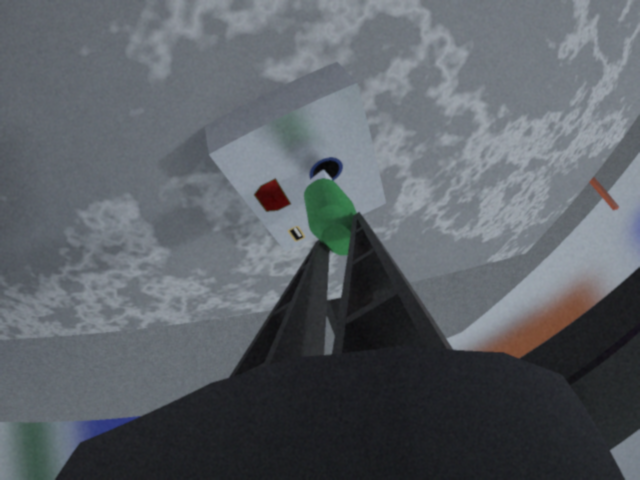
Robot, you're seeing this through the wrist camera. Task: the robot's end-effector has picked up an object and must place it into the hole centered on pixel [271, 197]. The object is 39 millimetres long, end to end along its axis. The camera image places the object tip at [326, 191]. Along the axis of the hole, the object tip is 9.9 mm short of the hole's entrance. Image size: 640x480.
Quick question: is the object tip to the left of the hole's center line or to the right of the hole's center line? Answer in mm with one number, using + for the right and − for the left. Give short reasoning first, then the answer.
Leading end at [326, 191], hole at [271, 197]
Gap along the axis ≈ 9.9 mm
Pushed straight in, it lands at [319, 178]
Its miss has a component of 51.7 px to the right
Scale that way ≈ 1.98 px/mm
Offset = 51.7 / 1.98 = 26.1 mm
Final answer: 26.1
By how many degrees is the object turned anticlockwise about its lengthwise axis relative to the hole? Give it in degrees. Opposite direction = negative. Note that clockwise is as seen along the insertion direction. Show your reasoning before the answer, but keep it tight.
Across its leading end, its midline runs from [316, 198] to [336, 184]
Matched to the hole, that would run from [314, 196] to [337, 186]
So it's rolled about 16° anticlockwise
Final answer: 16
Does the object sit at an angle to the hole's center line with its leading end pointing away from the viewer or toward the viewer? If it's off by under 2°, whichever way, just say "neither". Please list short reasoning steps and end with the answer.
If it were straight, the object would be seen about 50° from end-on
It's seen about 30° from end-on
Its rear end leans 50 - 30 = 20° toward the viewer, so its leading end points away from the viewer
Final answer: away
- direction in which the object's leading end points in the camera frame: [-0.13, -0.59, 0.80]
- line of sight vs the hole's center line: 47°
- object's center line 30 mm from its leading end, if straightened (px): [349, 238]
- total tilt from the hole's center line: 20°
